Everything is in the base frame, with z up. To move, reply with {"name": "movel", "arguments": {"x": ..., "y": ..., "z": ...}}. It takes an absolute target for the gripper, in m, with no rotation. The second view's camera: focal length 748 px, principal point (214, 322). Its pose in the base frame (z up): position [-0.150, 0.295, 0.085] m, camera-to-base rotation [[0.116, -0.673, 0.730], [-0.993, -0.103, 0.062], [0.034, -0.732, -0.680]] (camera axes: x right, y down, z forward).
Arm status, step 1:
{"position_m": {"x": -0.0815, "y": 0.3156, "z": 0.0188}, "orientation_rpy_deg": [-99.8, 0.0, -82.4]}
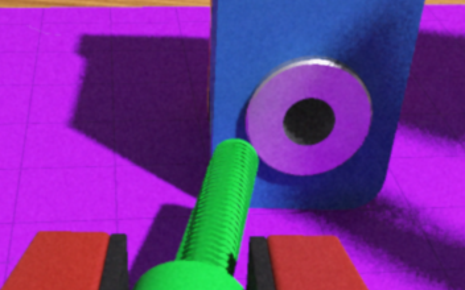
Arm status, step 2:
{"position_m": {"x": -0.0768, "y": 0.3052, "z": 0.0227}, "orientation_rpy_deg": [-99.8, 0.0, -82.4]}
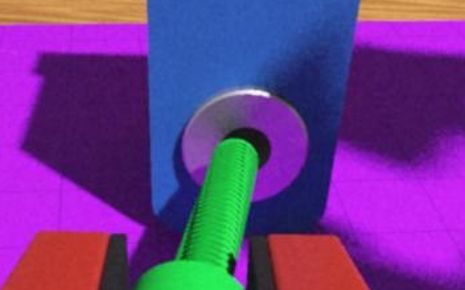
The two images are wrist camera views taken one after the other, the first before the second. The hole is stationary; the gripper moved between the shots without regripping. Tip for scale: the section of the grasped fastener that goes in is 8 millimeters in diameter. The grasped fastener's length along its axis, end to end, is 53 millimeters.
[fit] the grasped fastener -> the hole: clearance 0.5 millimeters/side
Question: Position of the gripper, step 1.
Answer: {"x": -0.0815, "y": 0.3156, "z": 0.0188}

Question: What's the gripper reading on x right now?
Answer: -0.0768

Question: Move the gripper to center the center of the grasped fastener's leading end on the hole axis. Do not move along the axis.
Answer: {"name": "movel", "arguments": {"x": -0.0765, "y": 0.3033, "z": 0.0219}}
